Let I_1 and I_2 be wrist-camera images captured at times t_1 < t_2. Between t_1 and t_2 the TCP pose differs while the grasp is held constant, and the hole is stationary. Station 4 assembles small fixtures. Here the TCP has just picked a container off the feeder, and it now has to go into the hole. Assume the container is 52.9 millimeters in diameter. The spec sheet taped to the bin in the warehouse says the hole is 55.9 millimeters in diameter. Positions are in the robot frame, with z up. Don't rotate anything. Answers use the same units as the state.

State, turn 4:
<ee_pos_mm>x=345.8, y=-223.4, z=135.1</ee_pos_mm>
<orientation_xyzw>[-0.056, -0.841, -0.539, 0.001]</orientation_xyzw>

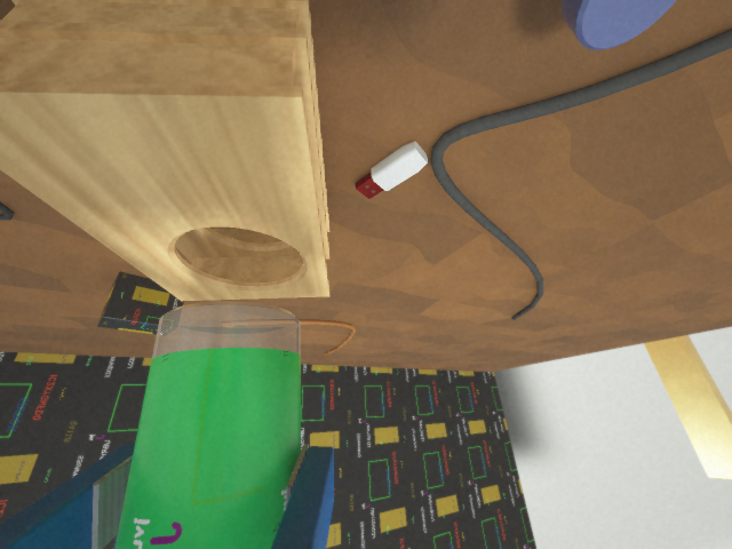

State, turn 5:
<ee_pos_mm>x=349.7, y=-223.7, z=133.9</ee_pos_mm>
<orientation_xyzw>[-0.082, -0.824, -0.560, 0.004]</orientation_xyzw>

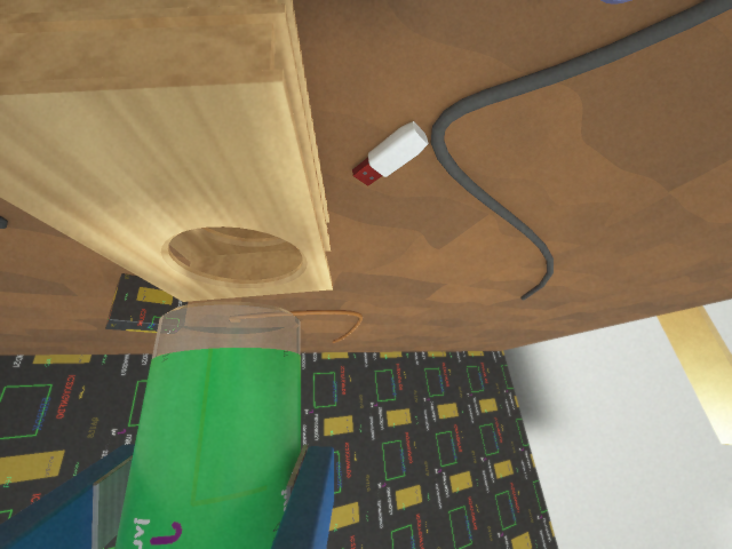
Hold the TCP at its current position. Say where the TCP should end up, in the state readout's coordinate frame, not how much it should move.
x=349.7, y=-223.7, z=133.9
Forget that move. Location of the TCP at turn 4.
x=345.8, y=-223.4, z=135.1
